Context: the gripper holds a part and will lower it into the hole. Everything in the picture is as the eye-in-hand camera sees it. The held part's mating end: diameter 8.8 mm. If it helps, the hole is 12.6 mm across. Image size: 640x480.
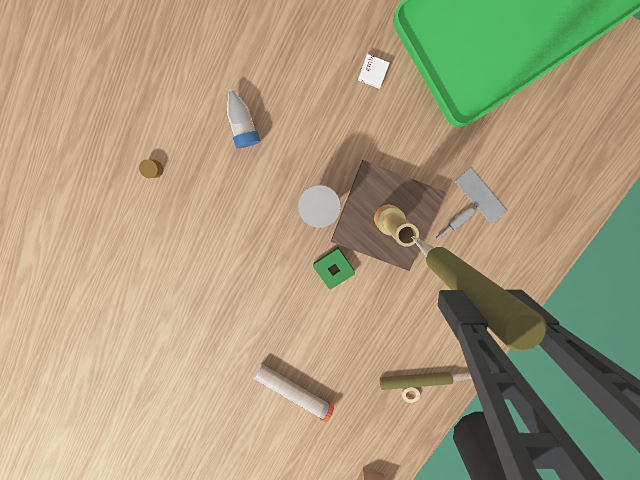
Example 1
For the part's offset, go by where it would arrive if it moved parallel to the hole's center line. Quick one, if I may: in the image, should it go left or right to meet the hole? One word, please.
left
